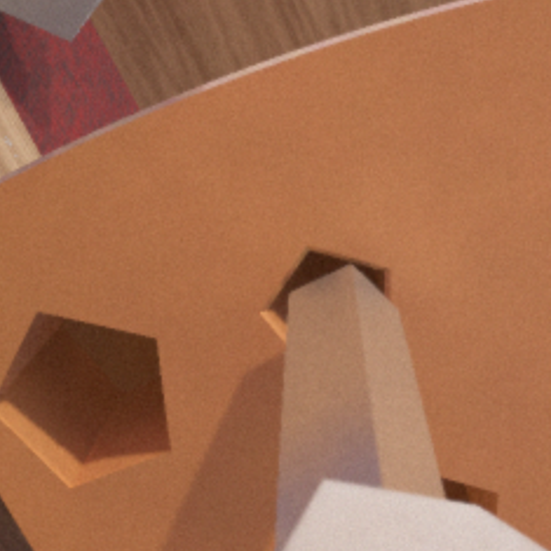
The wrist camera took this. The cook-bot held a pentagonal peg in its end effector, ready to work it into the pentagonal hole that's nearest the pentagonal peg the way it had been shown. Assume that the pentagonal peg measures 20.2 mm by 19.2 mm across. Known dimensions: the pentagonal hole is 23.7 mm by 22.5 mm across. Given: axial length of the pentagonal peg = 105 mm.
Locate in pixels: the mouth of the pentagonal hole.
(331, 310)
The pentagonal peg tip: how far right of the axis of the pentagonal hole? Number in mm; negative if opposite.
1.8
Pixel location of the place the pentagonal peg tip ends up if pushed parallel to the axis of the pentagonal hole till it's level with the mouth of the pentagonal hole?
(341, 309)
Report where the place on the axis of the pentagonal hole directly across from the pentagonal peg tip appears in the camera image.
(331, 318)
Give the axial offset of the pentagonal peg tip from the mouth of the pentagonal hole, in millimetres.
4.7 mm
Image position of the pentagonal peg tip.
(340, 317)
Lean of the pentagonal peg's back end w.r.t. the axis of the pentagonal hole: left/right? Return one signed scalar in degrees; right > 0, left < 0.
2
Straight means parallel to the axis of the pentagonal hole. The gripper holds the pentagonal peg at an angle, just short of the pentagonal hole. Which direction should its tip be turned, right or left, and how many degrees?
Right, 2 degrees
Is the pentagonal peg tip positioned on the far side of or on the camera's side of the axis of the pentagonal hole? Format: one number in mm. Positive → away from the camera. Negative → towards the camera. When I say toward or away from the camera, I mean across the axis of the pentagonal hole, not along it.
-0.2
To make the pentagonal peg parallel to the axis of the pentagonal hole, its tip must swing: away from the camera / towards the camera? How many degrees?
away, 3°
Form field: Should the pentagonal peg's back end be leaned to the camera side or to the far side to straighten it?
The back end should be leaned 3° to the camera side.
